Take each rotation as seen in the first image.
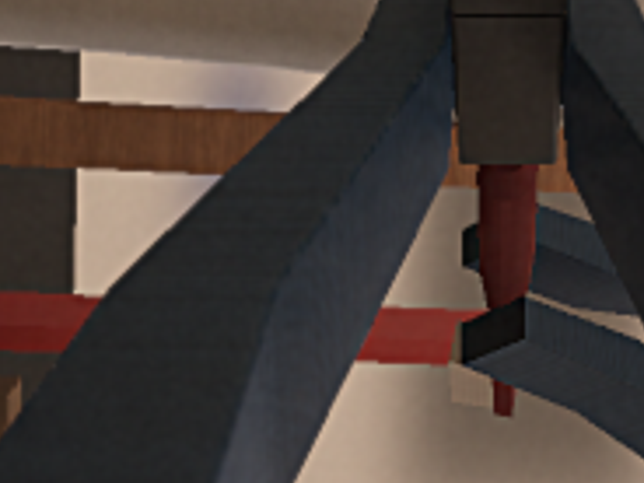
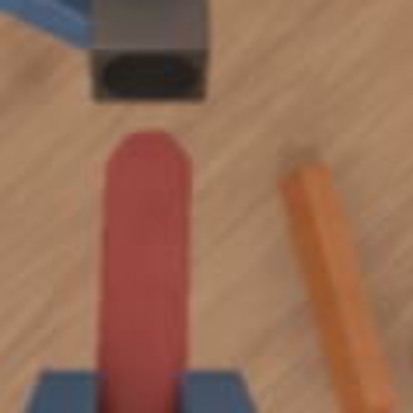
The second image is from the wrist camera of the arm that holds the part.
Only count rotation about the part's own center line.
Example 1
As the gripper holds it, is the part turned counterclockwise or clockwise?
Clockwise
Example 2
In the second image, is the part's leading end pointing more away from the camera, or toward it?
Away
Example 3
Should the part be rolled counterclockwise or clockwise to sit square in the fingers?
Counterclockwise
